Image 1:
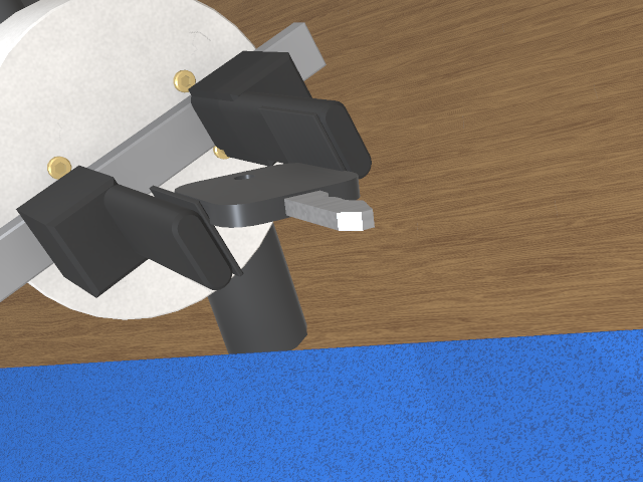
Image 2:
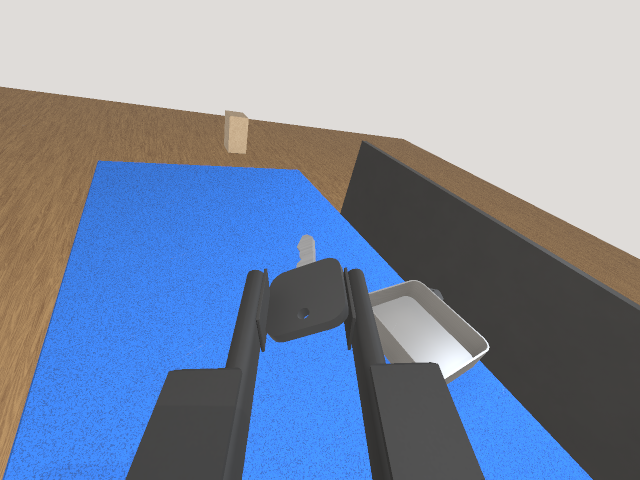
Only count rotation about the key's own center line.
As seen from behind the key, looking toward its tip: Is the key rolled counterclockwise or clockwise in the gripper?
Counterclockwise
